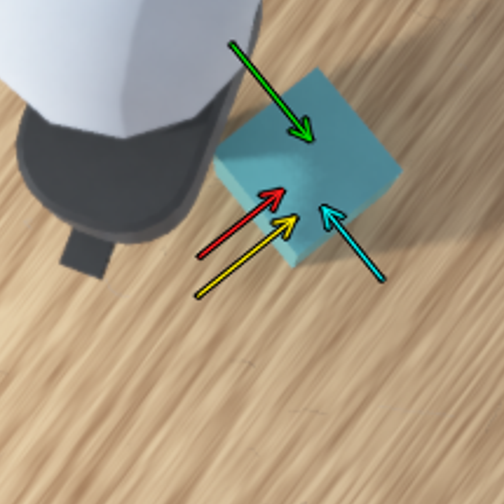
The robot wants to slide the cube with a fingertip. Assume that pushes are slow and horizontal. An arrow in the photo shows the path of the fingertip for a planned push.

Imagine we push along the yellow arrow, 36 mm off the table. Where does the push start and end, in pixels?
From (197, 295) to (294, 218)

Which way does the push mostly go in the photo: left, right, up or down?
right

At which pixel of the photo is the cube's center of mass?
(304, 172)

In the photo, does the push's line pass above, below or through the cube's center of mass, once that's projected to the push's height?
Below it

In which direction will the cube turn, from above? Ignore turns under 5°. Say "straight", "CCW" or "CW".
CCW
